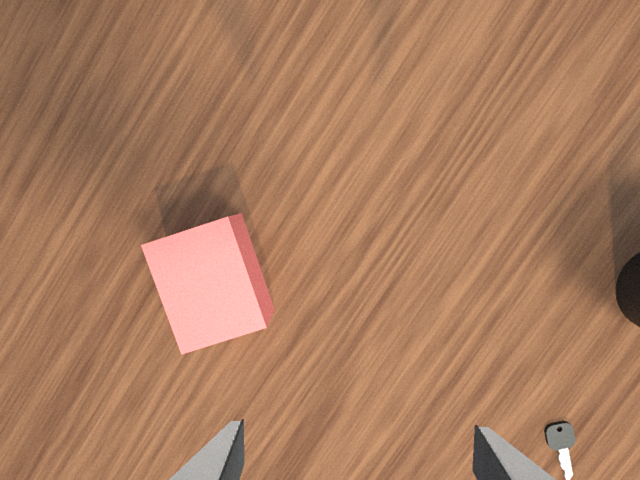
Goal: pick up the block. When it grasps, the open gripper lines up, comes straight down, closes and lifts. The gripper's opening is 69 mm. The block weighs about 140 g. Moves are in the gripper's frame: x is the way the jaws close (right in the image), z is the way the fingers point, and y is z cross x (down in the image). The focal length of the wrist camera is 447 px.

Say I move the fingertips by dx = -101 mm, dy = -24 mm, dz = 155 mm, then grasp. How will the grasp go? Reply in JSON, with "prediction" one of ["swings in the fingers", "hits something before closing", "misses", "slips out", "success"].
{"prediction": "hits something before closing"}

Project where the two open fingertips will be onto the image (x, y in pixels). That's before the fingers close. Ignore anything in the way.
(133, 269) and (240, 271)

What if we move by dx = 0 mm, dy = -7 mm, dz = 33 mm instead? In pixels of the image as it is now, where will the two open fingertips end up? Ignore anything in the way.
(261, 373) and (445, 377)

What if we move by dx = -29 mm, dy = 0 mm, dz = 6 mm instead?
(158, 428) and (375, 433)

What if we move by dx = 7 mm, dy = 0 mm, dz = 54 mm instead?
(285, 371) and (450, 375)

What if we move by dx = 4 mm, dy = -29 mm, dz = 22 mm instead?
(266, 328) and (467, 332)

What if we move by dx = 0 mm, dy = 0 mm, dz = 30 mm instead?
(259, 397) and (447, 401)

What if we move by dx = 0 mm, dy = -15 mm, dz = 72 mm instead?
(273, 323) and (424, 327)

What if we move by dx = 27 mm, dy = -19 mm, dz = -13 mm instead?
(334, 406) and (594, 412)

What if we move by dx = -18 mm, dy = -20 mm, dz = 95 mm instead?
(243, 300) and (379, 302)
